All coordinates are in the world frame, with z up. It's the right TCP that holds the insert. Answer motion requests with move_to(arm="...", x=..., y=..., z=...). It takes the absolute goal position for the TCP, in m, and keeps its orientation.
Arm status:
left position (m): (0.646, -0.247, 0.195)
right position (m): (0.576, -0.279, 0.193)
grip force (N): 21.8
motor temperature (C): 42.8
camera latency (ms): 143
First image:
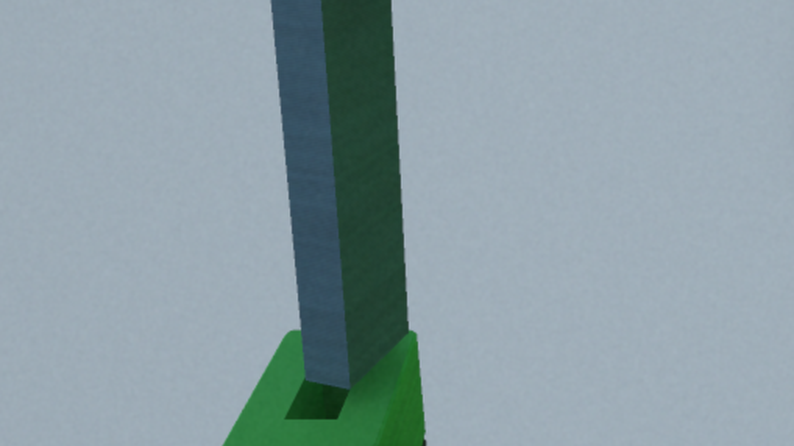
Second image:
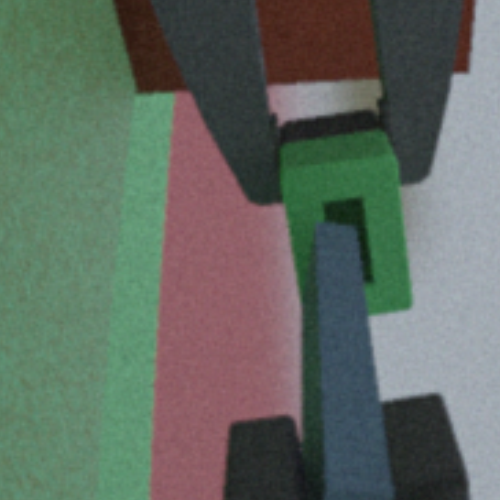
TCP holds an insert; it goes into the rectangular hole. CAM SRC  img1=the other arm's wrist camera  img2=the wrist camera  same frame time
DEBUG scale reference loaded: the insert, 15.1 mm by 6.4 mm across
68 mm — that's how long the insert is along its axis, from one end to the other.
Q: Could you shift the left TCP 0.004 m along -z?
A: move_to(arm="left", x=0.646, y=-0.247, z=0.191)
